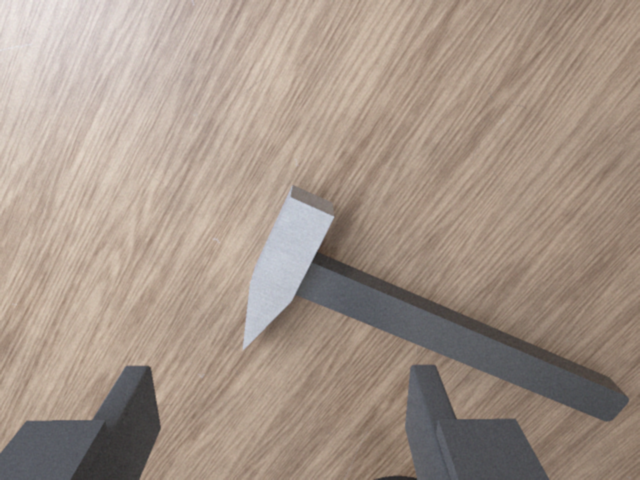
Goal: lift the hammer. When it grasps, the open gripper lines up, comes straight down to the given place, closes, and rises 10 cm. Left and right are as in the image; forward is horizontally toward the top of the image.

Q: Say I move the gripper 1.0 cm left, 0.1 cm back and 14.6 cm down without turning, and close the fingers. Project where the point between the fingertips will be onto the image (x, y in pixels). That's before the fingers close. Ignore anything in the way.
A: [282, 225]

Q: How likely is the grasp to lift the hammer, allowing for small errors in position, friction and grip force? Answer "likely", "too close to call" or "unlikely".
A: likely
